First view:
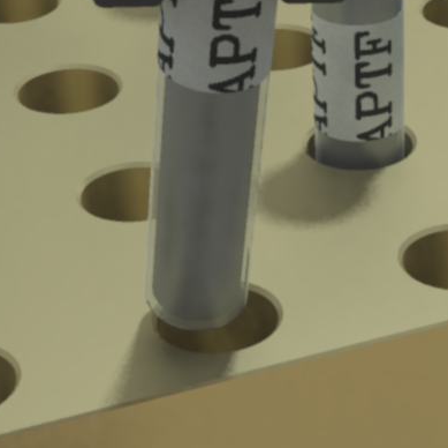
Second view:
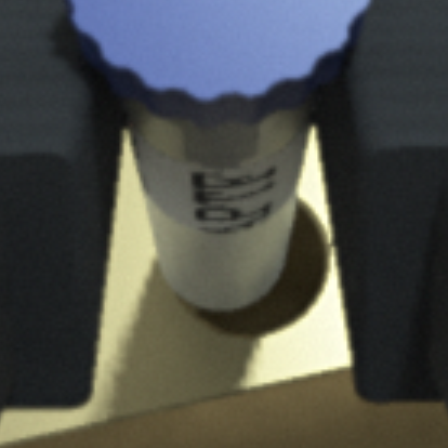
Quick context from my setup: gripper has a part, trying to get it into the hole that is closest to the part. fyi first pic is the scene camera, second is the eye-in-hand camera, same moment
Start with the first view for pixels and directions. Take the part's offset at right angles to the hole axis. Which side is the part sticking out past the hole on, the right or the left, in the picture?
left
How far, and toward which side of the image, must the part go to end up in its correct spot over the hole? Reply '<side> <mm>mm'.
right 2.8mm
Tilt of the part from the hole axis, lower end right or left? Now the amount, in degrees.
left, 6°
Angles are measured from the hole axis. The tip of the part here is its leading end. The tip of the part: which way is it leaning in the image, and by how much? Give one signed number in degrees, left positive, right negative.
6°
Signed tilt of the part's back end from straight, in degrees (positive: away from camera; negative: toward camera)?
-8°
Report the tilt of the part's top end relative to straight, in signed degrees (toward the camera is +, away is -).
+8°
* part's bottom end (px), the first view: [195, 299]
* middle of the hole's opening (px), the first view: [217, 315]
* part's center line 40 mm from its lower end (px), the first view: [215, 46]
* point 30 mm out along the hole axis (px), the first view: [204, 115]
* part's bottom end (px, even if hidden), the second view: [221, 247]
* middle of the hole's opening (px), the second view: [249, 257]
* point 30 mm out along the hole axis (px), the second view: [221, 141]
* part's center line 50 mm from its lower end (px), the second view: [219, 101]
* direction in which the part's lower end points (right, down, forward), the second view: [-0.01, 0.36, 0.93]
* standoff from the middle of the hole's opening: 2.8 mm
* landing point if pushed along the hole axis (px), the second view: [224, 256]
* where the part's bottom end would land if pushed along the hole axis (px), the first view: [196, 317]
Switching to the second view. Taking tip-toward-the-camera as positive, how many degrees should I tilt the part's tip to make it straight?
10 degrees
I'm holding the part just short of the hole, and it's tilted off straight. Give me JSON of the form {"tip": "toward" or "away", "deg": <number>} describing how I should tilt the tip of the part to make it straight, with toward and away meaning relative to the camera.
{"tip": "toward", "deg": 10}
